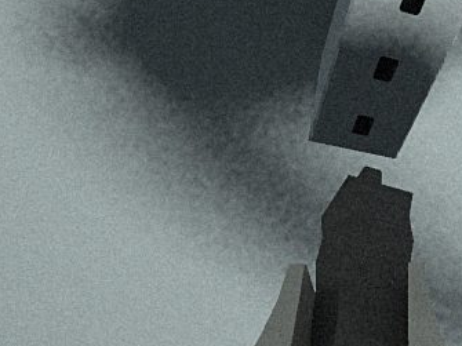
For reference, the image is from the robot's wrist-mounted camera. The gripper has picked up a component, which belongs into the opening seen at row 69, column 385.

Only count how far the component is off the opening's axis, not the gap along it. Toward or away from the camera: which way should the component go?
Toward the camera
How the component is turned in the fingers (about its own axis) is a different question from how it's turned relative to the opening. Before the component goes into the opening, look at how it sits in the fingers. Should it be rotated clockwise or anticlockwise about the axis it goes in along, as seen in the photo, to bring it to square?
It should be rotated anticlockwise.
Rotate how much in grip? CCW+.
+26.2°
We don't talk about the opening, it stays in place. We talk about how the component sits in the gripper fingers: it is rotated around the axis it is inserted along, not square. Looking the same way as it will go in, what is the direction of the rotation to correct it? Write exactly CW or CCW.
CCW
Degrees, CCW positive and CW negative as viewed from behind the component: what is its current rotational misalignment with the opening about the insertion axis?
-7.1°
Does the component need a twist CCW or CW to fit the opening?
It needs a 7.1° twist CCW.
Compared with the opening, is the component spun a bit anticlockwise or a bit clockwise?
clockwise
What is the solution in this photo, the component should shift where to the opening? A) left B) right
B
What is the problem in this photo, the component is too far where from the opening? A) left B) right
A
